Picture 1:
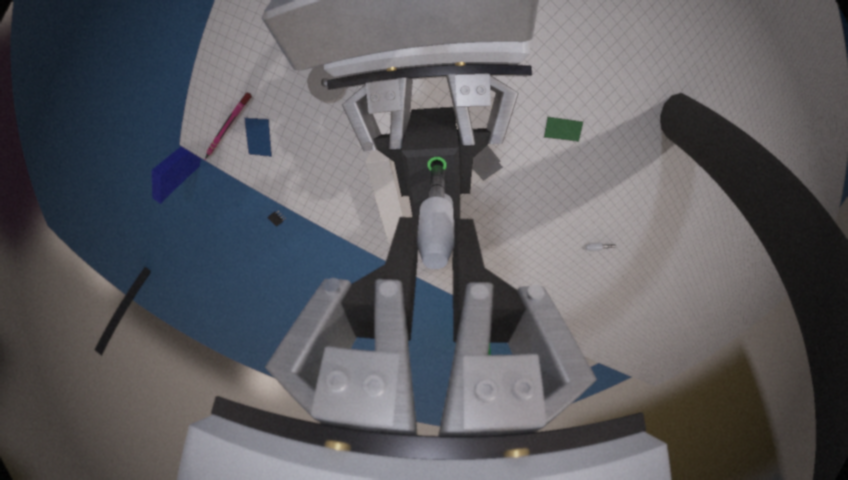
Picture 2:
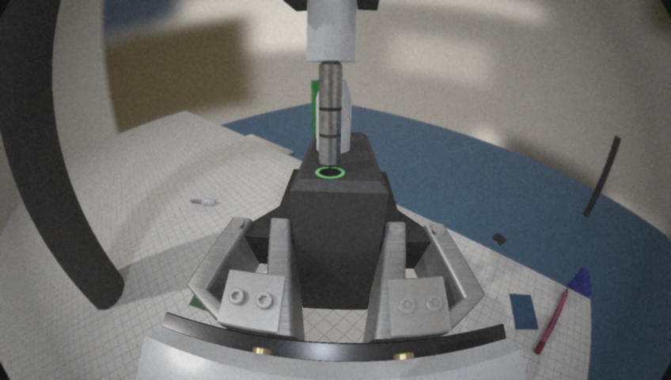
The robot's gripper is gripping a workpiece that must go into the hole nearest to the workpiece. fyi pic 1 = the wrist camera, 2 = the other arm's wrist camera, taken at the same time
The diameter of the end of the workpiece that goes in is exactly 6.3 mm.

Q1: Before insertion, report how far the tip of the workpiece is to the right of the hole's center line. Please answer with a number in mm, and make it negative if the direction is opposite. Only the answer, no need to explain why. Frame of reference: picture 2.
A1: 0

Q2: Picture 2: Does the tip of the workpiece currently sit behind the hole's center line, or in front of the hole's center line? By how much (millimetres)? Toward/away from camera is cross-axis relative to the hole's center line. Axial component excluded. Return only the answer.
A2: behind, 2 mm

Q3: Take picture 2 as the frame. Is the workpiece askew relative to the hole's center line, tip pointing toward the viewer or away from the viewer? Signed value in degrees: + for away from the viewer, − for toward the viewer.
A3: 1
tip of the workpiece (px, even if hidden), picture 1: (437, 169)
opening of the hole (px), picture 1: (436, 165)
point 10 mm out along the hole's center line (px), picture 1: (436, 176)
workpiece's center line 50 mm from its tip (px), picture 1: (435, 246)
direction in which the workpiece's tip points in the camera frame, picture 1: [0.05, -0.71, 0.70]
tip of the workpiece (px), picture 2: (329, 164)
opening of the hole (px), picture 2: (330, 172)
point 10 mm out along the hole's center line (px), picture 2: (330, 139)
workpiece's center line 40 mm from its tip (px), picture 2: (331, 26)
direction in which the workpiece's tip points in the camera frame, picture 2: [-0.02, 0.88, 0.47]
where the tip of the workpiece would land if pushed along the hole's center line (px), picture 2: (329, 170)
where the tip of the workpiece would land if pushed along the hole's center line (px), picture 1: (437, 167)
